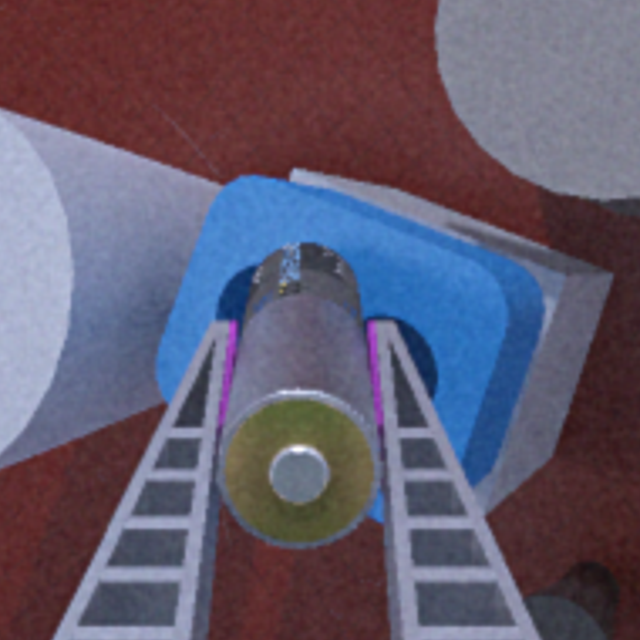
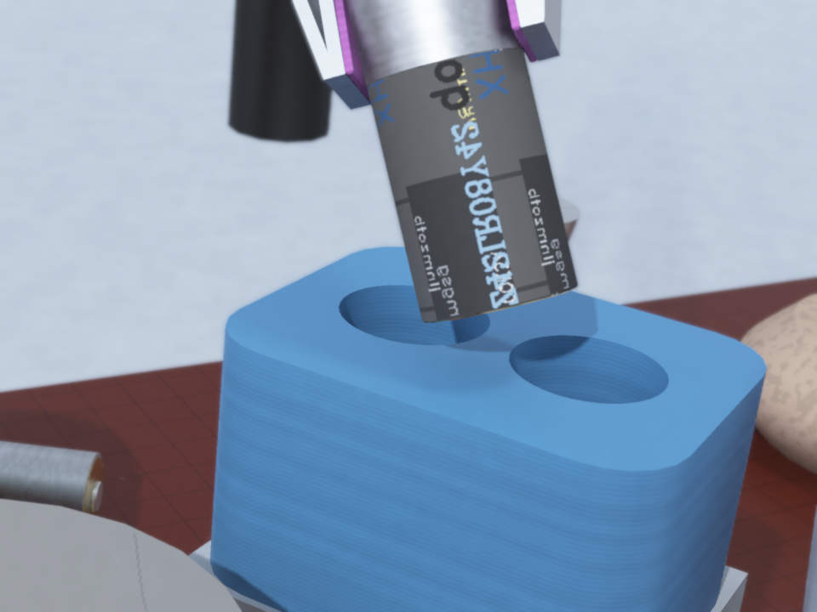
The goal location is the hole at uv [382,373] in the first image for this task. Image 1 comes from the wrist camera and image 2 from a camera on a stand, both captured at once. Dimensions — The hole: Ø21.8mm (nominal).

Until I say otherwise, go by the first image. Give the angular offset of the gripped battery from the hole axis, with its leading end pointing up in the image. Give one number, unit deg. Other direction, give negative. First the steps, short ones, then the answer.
Leading end at (304, 295)
50 mm back along its center line: (301, 405)
If it were straight, that would be at (173, 303)
The difference has a component of 120.6 px down in the image
At about 7.05 px/mm, that's 120.6 / 7.05 = 17.1 mm
Its back end leans asin(17.1 / 50) = 20° that way, so its leading end points up in the image
Answer: +20
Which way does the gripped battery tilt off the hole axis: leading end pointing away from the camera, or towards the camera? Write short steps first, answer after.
Leading end at (304, 295)
50 mm back along its center line: (301, 405)
If it were straight, that would be at (173, 303)
The difference has a component of 95.8 px towards the camera
At about 6.11 px/mm, that's 95.8 / 6.11 = 15.7 mm
Its back end leans asin(15.7 / 50) = 18° that way, so its leading end points away from the camera
Answer: Away
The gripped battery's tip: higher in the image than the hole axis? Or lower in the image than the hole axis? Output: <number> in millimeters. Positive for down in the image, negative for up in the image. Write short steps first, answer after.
Leading end at (304, 295), hole at (382, 373)
Gap along the axis ≈ 9.0 mm
Pushed straight in, it lands at (322, 294)
Its miss has a component of 88.2 px up in the image
Scale that way ≈ 5.31 px/mm
Offset = 88.2 / 5.31 = 16.6 mm
Answer: -16.6
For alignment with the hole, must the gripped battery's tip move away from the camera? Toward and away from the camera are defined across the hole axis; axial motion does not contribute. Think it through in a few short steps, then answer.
The first image: leading end at (304, 295), hole at (382, 373)
The second image: leading end at (500, 305), hole at (414, 313)
Let g be the gap along the axis, d the offset away from the first image's camera, and s the offset downward in the first image
s ≈ -16.6 mm
In the first image it looks 10.5 mm out along the axis: 0.34 g + 0.94 d + 0.11 s = 10.5
In the second image it looks 2.3 mm out along the axis: 0.92 g + 0.03 d + 0.38 s = 2.3
Solving: g = 9.0 mm, d = 9.8 mm
Answer: No
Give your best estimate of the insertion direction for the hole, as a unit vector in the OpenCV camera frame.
[0.38, 0.19, 0.91]
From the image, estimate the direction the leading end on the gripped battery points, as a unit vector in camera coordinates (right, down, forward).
[0.00, -0.09, 1.00]
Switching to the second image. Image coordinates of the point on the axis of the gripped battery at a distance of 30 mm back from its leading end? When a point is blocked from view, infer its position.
(448, 82)
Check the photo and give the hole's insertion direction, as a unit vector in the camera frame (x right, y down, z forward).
[-0.10, 0.92, 0.38]
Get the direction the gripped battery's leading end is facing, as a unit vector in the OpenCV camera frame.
[0.23, 0.97, 0.04]
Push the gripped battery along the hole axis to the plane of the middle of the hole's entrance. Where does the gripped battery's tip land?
(492, 368)
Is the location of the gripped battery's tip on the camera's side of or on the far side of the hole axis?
Camera's side
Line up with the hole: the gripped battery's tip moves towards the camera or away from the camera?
Away
